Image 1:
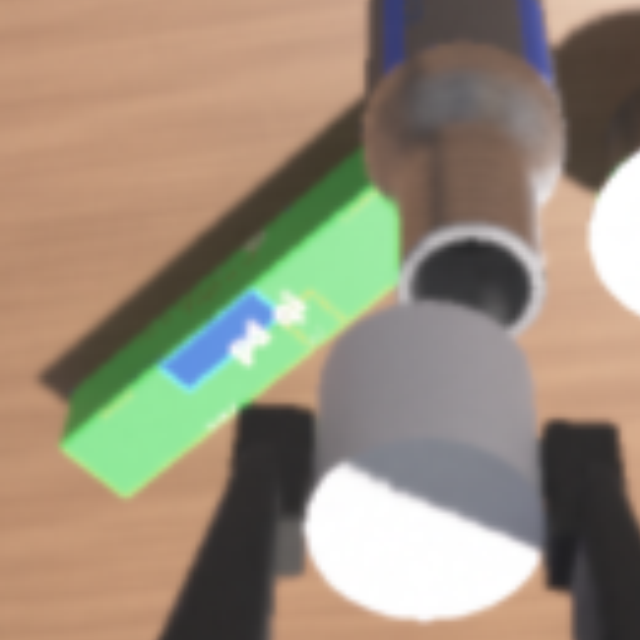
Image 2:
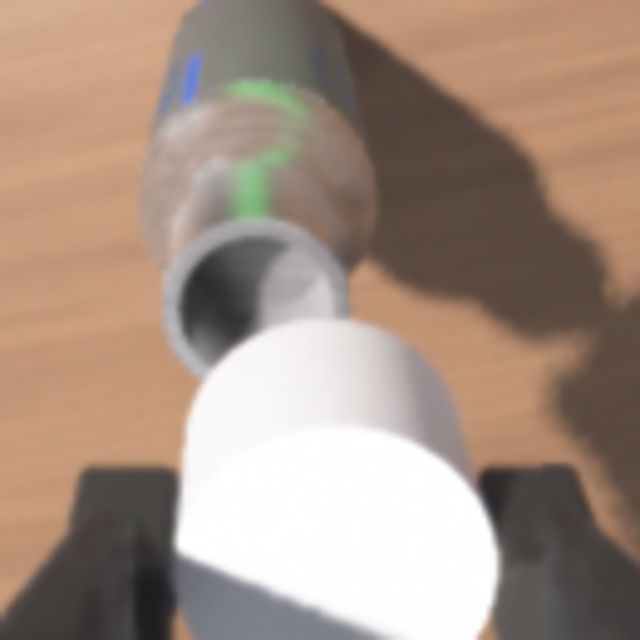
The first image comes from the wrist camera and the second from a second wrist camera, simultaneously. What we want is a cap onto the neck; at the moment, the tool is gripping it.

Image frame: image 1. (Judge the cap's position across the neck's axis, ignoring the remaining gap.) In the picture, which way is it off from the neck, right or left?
left
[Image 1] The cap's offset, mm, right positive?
-4.7 mm
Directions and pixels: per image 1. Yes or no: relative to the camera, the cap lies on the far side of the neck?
No
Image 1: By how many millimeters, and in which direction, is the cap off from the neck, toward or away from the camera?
3.4 mm toward the camera
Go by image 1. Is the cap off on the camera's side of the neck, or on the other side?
the camera's side
